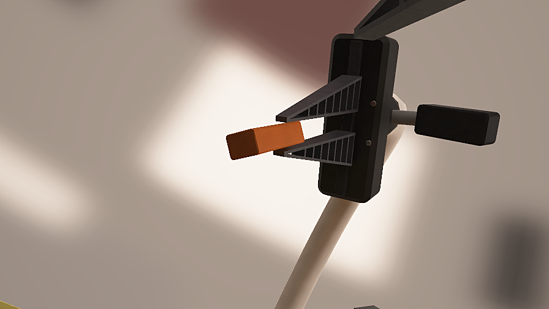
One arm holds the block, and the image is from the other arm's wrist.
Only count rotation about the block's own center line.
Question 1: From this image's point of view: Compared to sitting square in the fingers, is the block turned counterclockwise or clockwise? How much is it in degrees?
counterclockwise, 20°
